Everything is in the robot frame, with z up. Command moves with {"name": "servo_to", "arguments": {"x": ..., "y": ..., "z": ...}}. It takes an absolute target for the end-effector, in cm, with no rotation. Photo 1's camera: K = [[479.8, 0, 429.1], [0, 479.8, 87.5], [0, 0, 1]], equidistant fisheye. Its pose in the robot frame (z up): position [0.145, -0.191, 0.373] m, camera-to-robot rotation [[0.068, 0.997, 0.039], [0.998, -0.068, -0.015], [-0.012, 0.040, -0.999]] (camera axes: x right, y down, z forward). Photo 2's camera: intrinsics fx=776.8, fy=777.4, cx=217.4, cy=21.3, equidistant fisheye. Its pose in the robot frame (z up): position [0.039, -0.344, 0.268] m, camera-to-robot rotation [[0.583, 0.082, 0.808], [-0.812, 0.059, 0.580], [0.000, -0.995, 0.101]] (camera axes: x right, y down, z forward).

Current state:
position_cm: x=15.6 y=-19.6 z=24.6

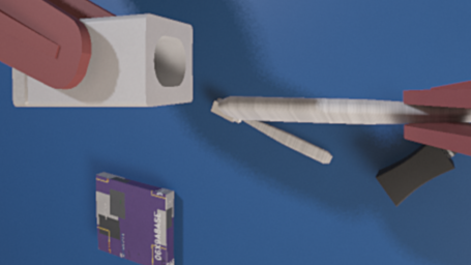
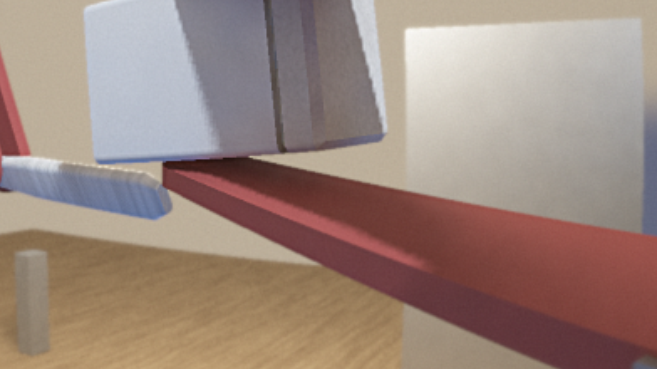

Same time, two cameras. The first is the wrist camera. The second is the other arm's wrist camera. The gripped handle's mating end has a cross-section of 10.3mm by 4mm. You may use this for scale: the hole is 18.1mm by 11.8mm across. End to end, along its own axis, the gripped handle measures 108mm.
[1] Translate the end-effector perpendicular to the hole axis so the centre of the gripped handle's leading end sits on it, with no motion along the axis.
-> {"name": "servo_to", "arguments": {"x": 14.4, "y": -19.3, "z": 26.7}}
